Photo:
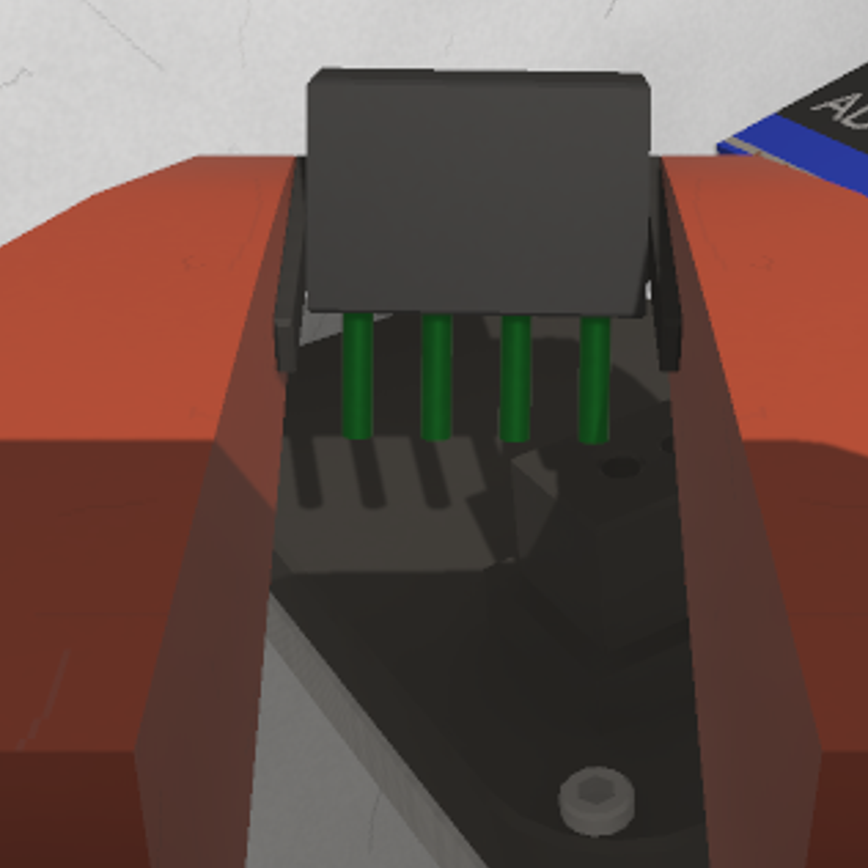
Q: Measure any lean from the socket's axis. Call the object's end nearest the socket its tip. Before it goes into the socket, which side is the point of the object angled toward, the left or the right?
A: It's angled toward the left.

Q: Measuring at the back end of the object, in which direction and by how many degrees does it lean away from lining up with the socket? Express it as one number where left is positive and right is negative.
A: -5°

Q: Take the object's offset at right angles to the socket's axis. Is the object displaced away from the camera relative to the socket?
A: No

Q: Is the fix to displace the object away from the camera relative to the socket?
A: Yes

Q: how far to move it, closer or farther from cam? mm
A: farther, 12.9 mm

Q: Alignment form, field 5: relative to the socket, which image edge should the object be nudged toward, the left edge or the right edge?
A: Right edge

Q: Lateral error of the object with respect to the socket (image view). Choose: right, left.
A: Left

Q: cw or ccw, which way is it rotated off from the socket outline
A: cw

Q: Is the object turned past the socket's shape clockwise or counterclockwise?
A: clockwise

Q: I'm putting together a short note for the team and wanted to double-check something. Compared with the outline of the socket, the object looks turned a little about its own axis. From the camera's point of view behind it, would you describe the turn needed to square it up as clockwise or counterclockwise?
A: Counterclockwise

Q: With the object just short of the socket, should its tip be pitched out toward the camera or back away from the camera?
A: Back away from the camera
